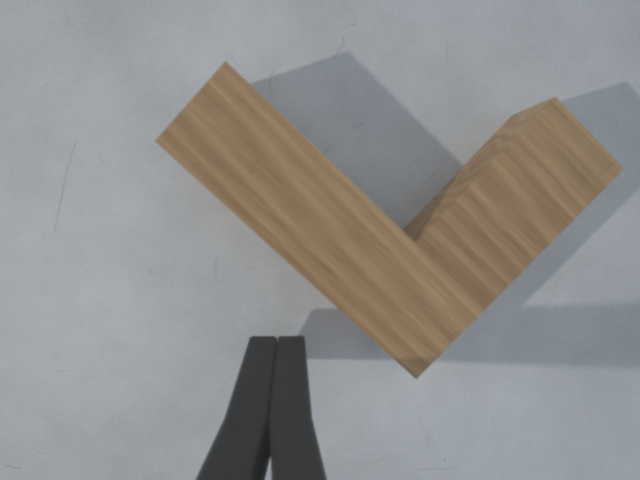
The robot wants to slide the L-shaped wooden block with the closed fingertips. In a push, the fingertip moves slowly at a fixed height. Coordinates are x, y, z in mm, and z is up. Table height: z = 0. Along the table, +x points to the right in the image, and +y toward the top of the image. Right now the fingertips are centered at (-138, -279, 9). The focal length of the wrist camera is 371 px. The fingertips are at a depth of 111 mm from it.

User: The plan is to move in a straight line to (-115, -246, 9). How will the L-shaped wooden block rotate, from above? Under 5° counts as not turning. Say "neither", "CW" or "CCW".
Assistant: neither

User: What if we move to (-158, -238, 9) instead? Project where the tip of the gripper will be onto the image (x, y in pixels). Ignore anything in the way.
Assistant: (206, 217)

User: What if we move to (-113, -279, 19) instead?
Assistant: (366, 369)
